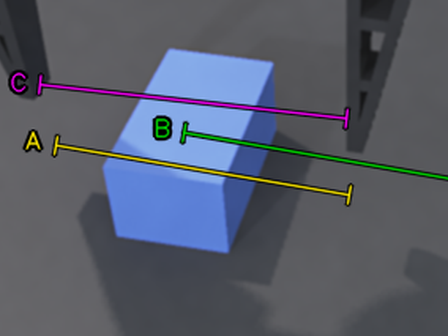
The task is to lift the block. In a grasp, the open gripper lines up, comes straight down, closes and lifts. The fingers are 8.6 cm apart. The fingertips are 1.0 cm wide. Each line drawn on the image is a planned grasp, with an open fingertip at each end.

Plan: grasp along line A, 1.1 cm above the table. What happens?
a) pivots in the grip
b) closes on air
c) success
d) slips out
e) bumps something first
c
